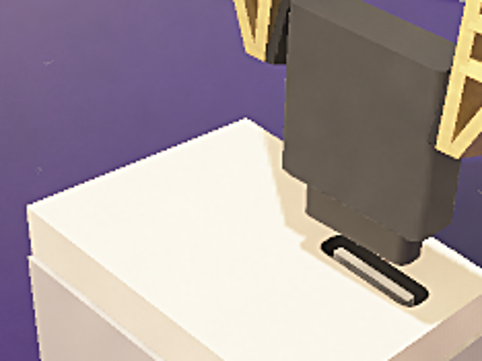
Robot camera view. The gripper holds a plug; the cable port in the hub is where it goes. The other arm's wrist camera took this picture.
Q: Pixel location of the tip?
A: [362, 233]
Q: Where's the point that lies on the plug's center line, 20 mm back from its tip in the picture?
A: [373, 120]
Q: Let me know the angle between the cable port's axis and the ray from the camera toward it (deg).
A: 50
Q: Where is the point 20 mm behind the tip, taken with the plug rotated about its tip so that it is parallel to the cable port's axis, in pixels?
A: [374, 123]
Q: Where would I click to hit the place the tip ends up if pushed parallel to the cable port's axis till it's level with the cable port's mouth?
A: [356, 279]
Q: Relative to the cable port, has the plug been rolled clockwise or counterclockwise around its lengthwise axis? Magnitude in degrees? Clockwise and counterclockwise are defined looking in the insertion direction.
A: 3 degrees counterclockwise
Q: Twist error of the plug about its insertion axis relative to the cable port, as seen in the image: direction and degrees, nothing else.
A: counterclockwise 3°
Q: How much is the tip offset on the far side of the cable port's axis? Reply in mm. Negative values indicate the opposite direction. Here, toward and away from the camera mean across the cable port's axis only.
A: -3
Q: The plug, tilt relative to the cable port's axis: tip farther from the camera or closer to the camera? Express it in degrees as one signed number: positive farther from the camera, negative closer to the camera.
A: -2
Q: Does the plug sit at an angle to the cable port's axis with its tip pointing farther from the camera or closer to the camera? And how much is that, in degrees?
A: 2 degrees closer
